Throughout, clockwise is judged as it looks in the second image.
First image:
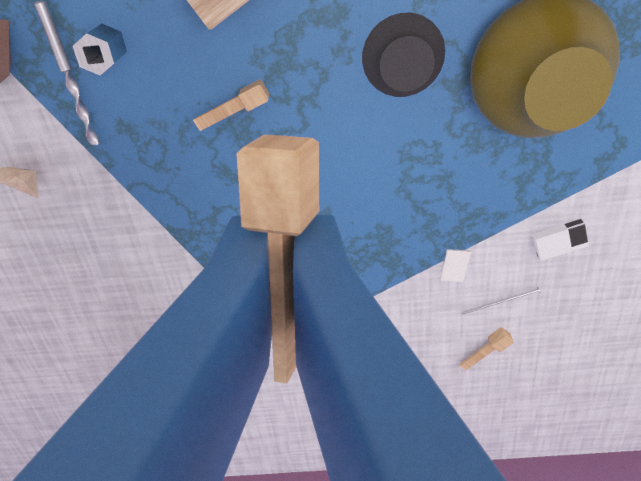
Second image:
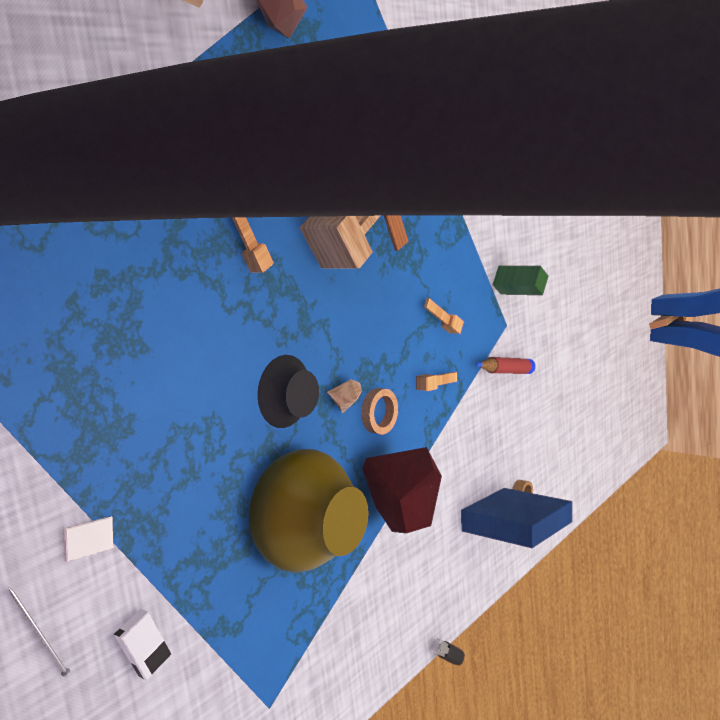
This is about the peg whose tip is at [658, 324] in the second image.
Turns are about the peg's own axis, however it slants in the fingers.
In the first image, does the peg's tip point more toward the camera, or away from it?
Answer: away
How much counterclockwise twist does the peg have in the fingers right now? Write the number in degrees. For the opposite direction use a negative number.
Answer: 18.1
